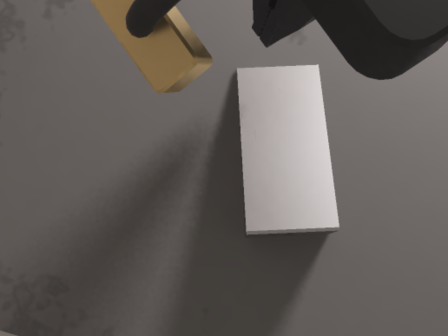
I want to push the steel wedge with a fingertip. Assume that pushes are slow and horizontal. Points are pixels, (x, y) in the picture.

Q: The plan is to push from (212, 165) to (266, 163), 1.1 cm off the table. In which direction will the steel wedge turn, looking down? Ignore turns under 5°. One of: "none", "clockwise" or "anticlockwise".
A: clockwise
